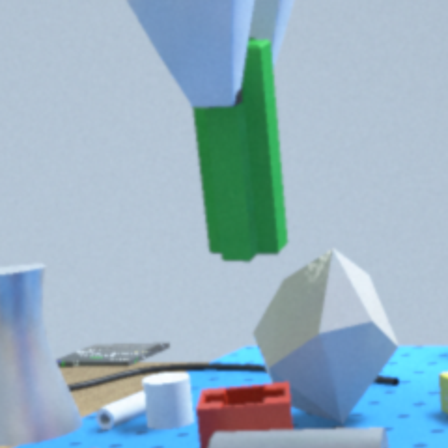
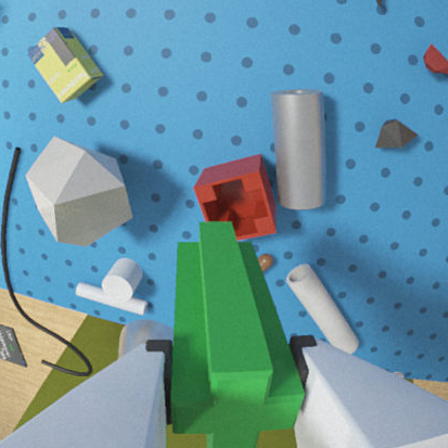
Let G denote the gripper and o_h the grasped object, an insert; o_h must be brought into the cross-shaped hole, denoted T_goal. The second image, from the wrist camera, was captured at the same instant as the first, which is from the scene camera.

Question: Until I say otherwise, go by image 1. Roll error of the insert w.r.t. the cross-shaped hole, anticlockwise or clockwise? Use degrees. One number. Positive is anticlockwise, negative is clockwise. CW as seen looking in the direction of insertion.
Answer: -19
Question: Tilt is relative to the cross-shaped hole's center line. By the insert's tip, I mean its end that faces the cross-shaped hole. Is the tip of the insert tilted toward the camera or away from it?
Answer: away
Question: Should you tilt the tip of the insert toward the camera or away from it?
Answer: toward
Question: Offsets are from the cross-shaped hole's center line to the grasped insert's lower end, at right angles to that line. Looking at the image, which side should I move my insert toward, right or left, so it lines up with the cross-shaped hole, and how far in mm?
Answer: Left, 8.1 mm
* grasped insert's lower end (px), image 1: (248, 250)
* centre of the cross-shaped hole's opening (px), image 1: (243, 395)
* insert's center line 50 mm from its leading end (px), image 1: (237, 134)
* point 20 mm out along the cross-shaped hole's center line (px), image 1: (239, 350)
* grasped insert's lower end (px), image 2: (214, 254)
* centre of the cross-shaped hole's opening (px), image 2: (235, 210)
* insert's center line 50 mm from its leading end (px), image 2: (224, 327)
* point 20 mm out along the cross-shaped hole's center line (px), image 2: (231, 225)
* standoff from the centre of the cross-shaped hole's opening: 63.1 mm
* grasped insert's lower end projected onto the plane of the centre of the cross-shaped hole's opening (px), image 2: (230, 198)
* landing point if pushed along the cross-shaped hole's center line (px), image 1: (262, 393)
